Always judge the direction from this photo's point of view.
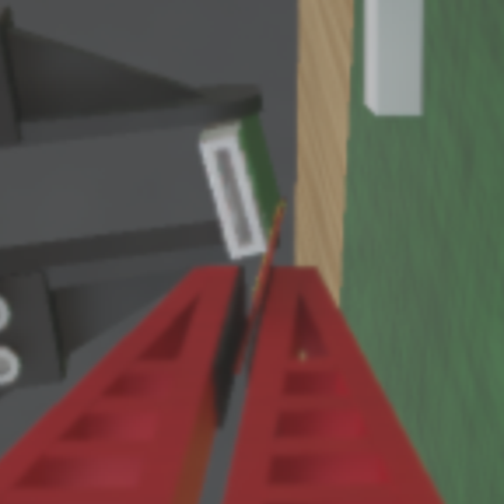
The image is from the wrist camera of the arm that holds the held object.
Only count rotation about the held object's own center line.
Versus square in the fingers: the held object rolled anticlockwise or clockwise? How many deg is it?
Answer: Clockwise, 17.1 degrees
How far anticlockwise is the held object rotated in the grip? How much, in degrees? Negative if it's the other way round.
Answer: -17.1
